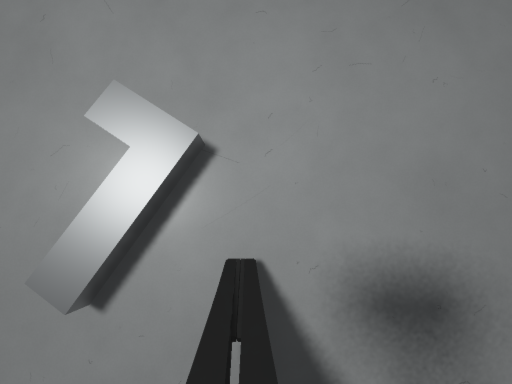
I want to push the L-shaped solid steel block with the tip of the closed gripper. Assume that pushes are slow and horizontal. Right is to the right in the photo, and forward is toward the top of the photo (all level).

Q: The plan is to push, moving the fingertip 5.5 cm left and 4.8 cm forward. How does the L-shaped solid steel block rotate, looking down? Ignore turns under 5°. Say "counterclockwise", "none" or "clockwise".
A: counterclockwise

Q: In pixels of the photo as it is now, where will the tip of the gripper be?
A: [148, 176]
